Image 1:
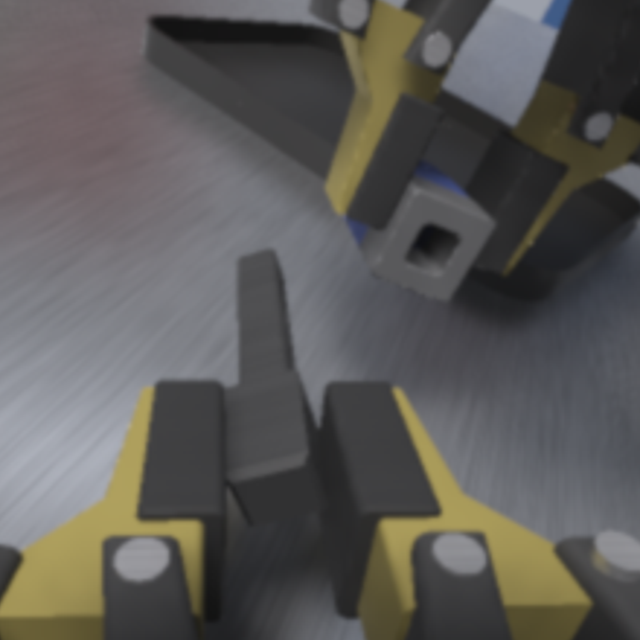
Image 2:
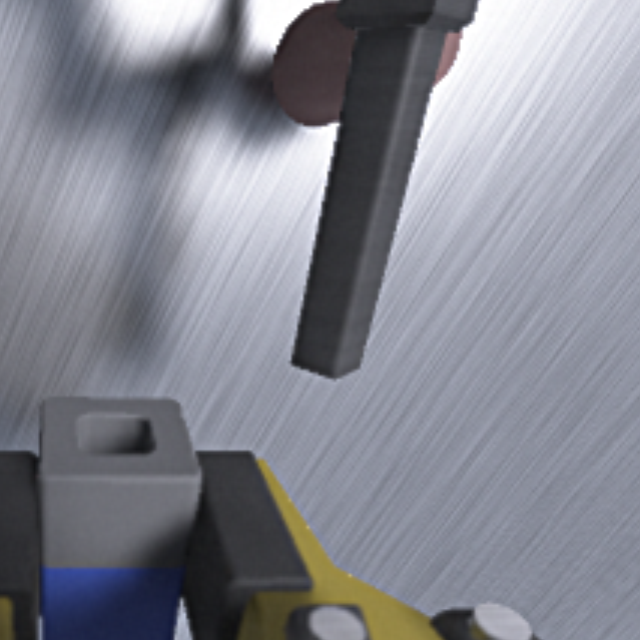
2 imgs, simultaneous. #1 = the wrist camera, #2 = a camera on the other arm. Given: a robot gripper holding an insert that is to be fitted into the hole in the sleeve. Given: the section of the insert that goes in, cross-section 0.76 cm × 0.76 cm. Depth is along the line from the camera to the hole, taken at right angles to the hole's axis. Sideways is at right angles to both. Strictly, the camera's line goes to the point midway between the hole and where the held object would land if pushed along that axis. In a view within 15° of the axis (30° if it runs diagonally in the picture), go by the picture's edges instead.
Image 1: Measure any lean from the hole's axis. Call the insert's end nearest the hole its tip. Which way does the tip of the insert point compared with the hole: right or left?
Right
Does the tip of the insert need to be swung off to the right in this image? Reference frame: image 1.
No.
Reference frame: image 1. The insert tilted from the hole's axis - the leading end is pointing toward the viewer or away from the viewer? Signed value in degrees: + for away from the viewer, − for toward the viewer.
-3
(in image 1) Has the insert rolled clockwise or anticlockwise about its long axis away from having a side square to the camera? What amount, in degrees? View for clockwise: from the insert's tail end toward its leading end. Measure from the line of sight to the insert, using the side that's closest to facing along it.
Anticlockwise, 14°
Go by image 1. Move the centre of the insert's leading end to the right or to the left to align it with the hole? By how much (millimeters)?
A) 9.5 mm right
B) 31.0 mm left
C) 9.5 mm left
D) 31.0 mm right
D
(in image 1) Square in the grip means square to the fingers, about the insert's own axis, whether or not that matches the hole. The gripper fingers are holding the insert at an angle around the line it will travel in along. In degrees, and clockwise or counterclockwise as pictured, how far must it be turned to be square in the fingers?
21 degrees, clockwise
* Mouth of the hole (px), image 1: (433, 250)
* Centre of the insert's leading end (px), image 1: (260, 269)
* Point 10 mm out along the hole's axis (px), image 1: (448, 271)
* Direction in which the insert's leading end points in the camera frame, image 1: [-0.04, -0.65, 0.76]
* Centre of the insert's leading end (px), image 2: (324, 366)
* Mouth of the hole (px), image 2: (115, 433)
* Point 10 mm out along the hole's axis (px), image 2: (121, 357)
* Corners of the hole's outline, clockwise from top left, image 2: (79, 414), (147, 415), (155, 454), (80, 453)
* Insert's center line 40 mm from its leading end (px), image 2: (404, 19)
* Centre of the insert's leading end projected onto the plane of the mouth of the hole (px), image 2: (320, 381)
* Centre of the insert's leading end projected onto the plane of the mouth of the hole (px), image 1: (260, 264)
